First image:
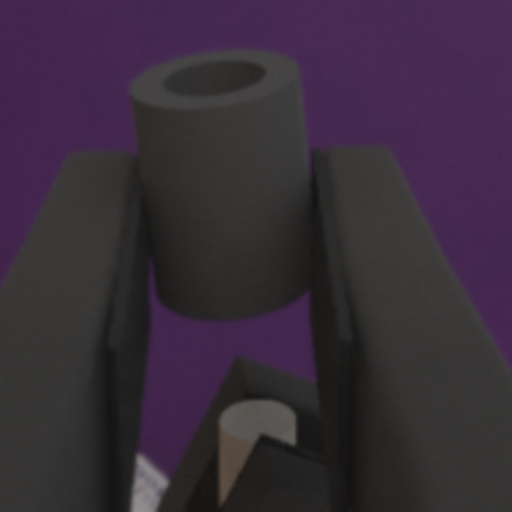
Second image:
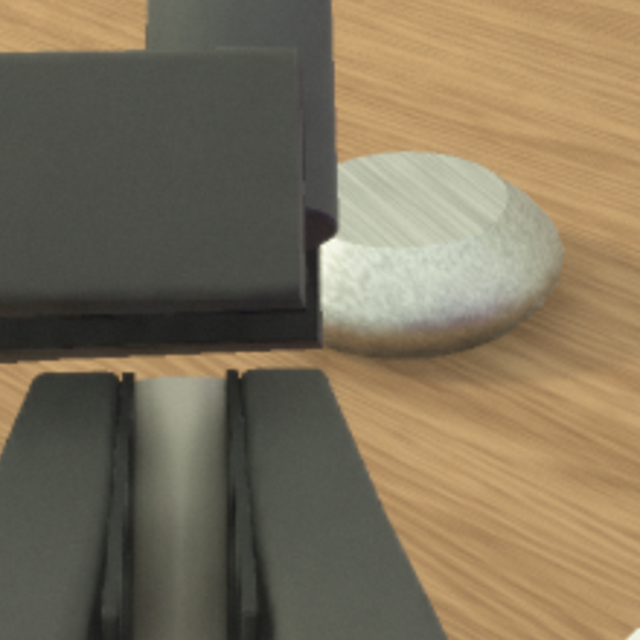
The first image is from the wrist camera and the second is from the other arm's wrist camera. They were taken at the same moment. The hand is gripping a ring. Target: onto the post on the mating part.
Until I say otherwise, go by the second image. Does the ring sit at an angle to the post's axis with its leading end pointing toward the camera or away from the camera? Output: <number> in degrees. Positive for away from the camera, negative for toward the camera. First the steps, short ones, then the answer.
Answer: Leading end at (241, 233)
10 mm back along its center line: (240, 115)
If it were straight, that would be at (240, 112)
The difference has a component of 3.1 px away from the camera
At about 3.02 px/mm, that's 3.1 / 3.02 = 1.0 mm
Its tail end leans asin(1.0 / 10) = 6° that way, so its leading end points toward the camera
Final answer: -6

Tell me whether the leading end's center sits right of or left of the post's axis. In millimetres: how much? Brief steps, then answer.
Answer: Leading end at (241, 233), post at (180, 381)
Gap along the axis ≈ 11.6 mm
Pushed straight on, it lands at (243, 382)
Its miss has a component of 63.1 px right
Scale that way ≈ 12.95 px/mm
Offset = 63.1 / 12.95 = 4.9 mm
Final answer: right, 4.9 mm

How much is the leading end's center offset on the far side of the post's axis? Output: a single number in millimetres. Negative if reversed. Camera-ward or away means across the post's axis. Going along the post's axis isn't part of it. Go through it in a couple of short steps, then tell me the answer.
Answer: The second image: leading end at (241, 233), post at (180, 381)
The first image: leading end at (237, 281), post at (257, 419)
Let g be the gap along the axis, d the offset away from the second image's camera, and s the offset to the right in the second image
s ≈ 4.9 mm
In the second image it looks 11.5 mm out along the axis: 0.99 g - 0.11 d = 11.5
In the first image it looks -1.9 mm across the axis (right is positive): -0.99 d - 0.13 s = -1.9
Solving: g = 11.8 mm, d = 1.3 mm
Final answer: 1.3
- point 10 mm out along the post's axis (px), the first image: (257, 320)
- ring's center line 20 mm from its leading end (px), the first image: (215, 82)
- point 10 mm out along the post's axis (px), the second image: (180, 252)
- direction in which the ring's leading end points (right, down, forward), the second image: [0.03, 0.92, -0.40]
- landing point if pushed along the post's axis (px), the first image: (238, 394)
